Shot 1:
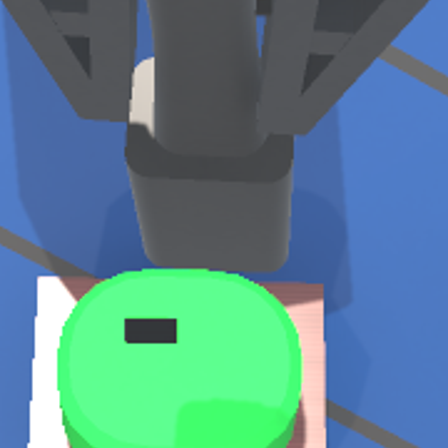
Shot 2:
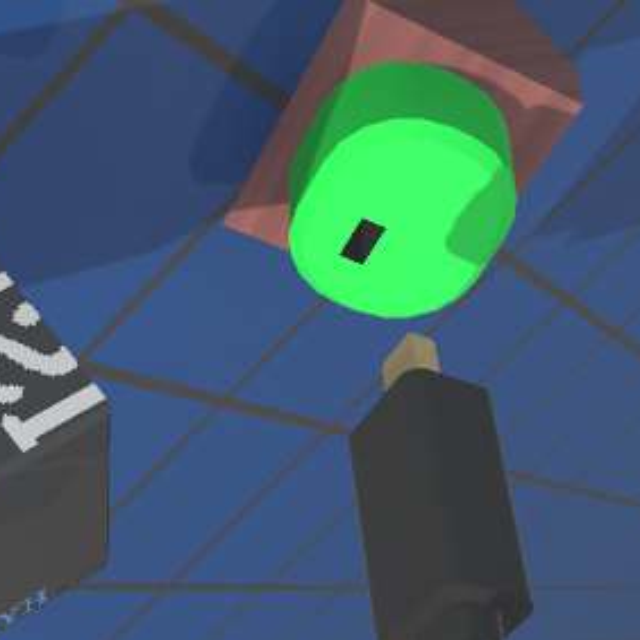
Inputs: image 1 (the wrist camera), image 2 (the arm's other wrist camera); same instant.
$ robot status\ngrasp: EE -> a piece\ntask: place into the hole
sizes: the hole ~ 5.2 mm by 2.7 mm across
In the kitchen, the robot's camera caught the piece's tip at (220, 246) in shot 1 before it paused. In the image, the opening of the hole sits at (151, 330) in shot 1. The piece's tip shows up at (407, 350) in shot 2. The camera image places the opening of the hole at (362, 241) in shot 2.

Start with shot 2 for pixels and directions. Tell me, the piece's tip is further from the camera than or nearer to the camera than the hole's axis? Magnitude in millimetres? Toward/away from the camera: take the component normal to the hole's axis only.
nearer, 5.0 mm
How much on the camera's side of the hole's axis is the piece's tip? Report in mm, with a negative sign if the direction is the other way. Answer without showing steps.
5.0
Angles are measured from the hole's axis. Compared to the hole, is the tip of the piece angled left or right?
Left.
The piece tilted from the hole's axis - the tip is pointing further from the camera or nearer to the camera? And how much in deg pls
nearer, 6°
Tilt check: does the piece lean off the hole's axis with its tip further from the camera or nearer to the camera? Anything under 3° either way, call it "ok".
nearer
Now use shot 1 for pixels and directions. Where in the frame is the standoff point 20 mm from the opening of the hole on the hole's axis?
(150, 245)
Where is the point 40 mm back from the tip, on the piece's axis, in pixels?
(206, 63)
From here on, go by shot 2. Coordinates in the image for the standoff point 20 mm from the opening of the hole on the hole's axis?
(368, 380)
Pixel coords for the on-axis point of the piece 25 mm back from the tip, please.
(446, 579)
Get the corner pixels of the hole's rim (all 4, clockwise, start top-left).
(362, 217), (386, 227), (362, 265), (338, 255)
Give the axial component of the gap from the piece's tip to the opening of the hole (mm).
21.7 mm
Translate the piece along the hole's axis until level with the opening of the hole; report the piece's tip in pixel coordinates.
(397, 199)
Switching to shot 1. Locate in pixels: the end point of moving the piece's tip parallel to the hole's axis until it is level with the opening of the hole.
(213, 338)
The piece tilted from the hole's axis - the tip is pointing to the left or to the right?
right
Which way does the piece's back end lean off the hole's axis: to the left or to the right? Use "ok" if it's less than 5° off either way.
ok
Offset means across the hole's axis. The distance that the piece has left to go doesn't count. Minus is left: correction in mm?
-6.1 mm
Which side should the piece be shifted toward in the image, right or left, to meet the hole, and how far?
Left, 6.1 mm
